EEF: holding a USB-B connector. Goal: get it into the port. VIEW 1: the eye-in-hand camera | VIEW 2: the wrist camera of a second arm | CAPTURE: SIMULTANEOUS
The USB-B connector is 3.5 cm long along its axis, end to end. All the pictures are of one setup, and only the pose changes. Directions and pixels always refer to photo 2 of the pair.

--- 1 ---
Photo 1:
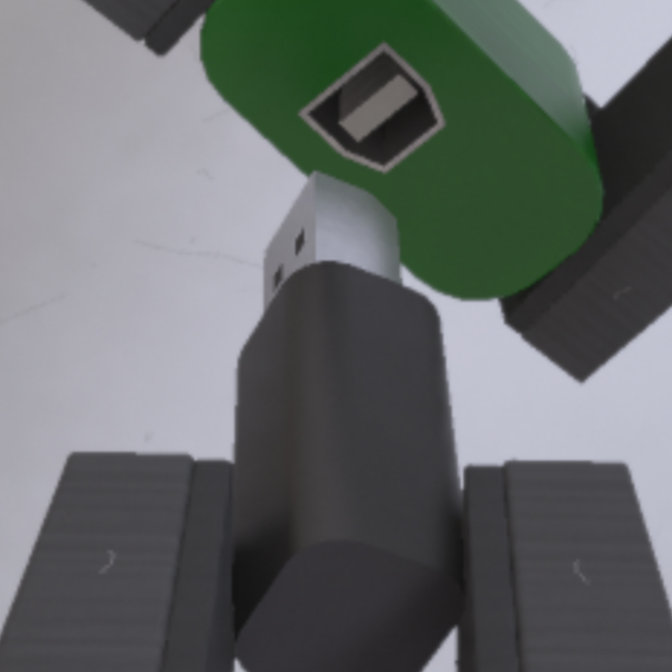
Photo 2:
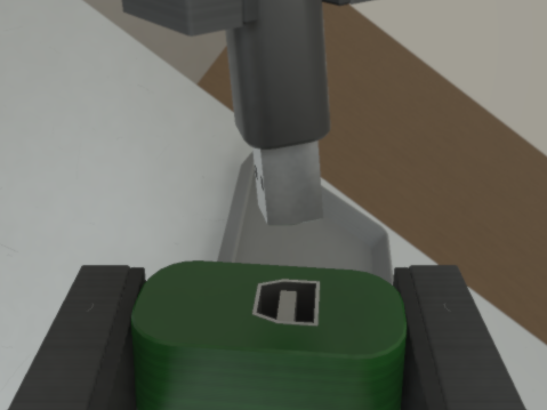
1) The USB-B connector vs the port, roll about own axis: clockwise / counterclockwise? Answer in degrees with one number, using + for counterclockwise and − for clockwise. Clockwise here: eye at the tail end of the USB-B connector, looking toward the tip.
19
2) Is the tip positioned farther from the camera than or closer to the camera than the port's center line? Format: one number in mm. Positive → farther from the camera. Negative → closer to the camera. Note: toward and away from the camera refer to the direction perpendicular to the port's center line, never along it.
4.5

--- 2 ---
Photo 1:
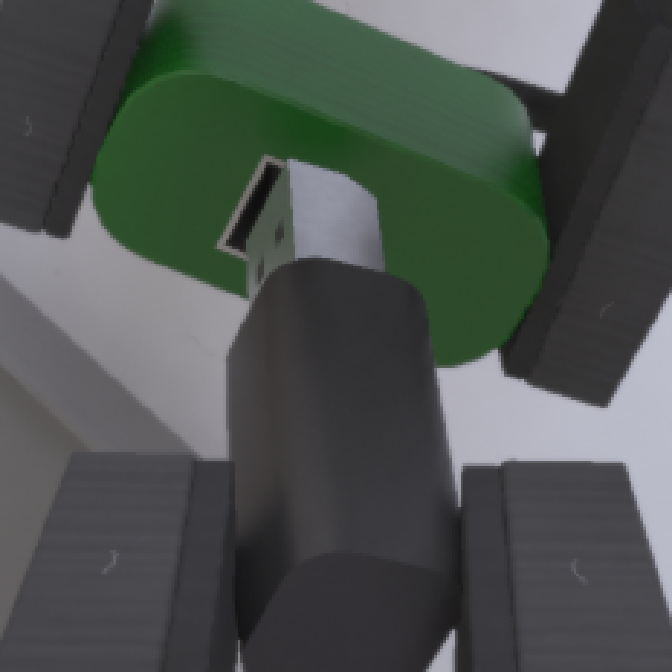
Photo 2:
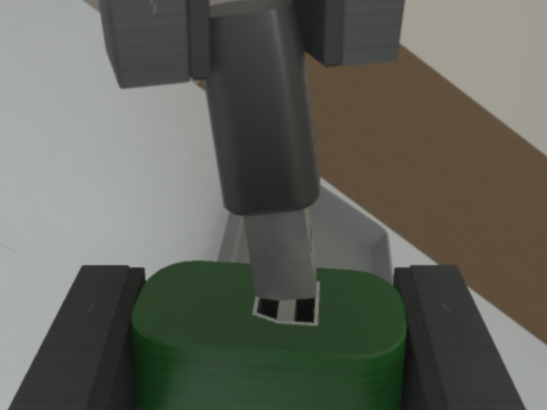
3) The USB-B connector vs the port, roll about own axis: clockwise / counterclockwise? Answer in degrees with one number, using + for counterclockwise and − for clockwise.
2
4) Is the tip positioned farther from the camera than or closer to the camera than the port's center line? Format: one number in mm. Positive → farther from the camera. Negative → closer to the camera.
-5.8

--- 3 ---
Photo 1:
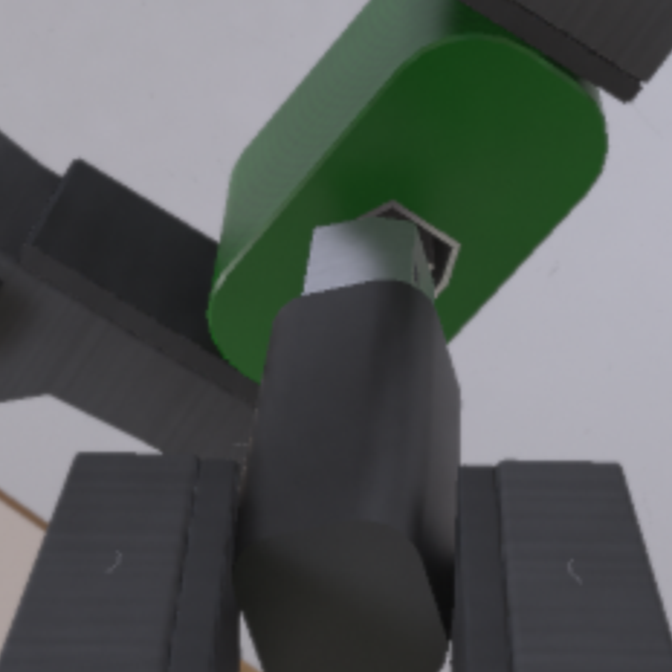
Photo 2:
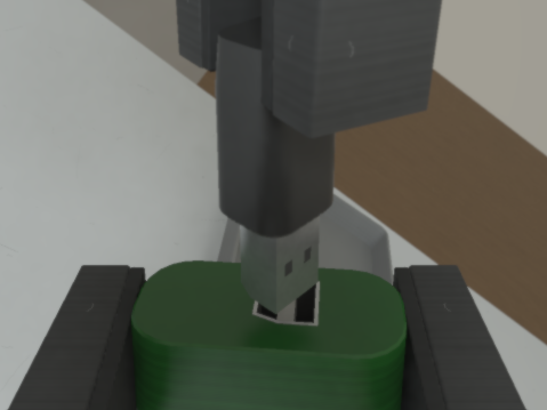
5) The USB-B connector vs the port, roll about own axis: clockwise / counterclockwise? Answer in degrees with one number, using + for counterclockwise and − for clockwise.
-37
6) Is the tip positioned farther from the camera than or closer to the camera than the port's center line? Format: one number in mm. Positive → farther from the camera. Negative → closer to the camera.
-2.2

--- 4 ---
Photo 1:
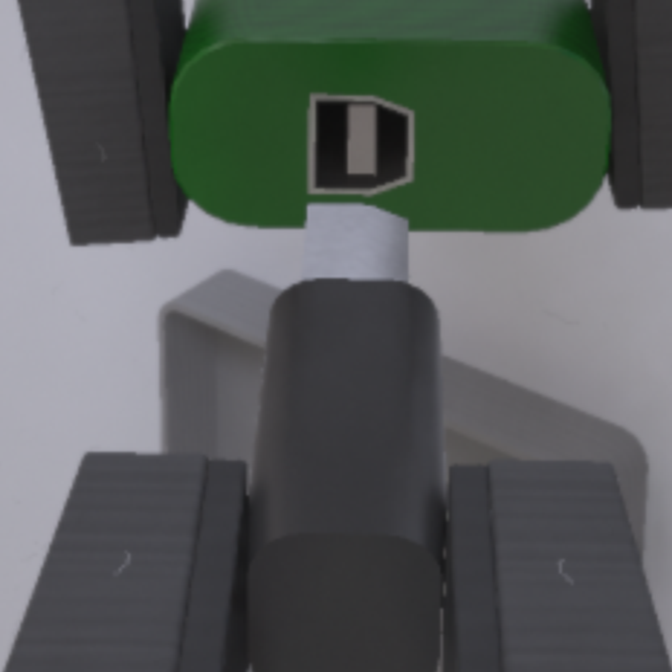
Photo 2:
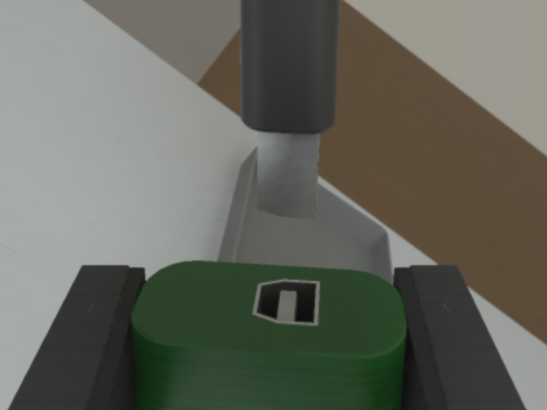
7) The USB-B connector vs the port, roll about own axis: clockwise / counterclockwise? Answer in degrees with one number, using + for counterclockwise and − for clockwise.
0
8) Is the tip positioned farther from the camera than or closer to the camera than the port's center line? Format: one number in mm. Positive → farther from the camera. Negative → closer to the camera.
0.0

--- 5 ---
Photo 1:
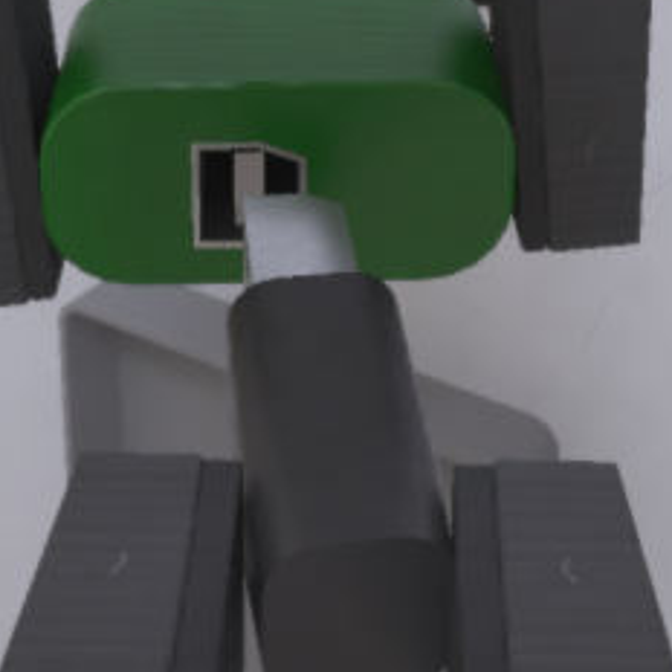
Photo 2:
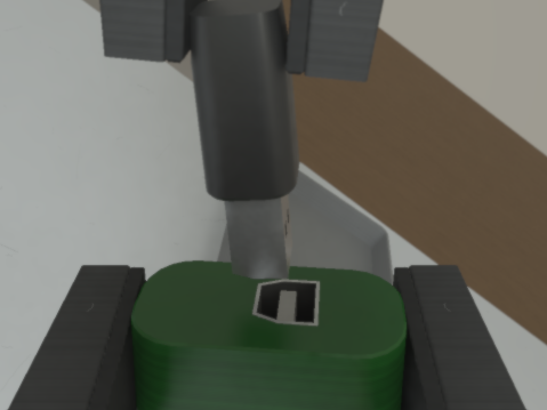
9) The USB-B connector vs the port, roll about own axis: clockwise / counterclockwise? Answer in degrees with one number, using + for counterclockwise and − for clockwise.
0
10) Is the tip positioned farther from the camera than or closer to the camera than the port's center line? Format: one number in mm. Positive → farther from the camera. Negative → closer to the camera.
0.4

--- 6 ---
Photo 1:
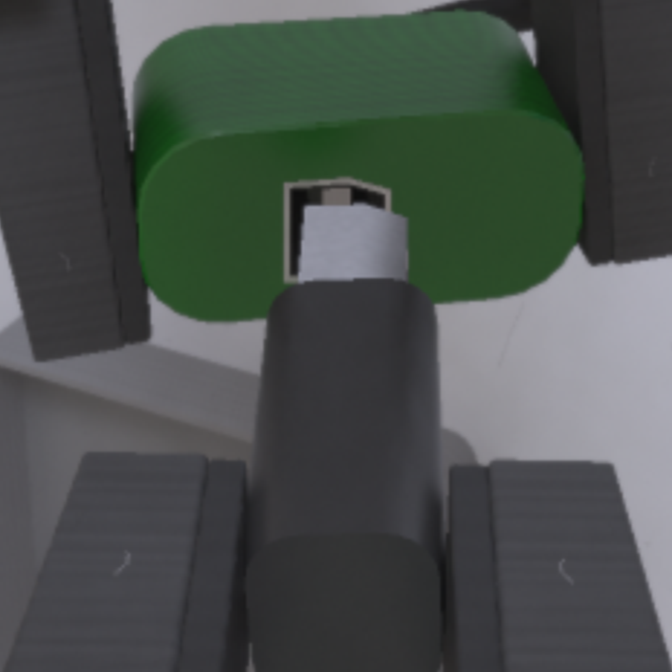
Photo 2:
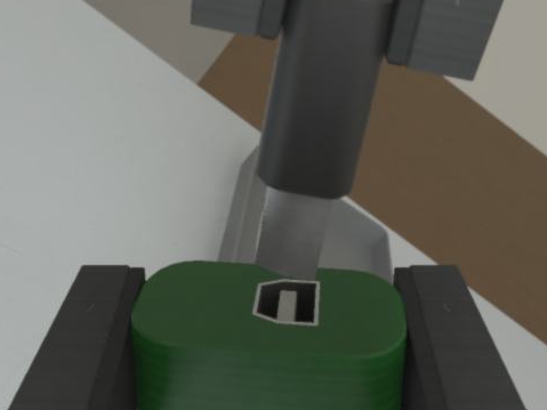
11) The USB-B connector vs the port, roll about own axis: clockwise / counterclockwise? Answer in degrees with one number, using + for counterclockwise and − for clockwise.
3
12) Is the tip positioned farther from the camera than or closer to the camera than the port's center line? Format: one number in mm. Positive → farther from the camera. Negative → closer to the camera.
-4.5
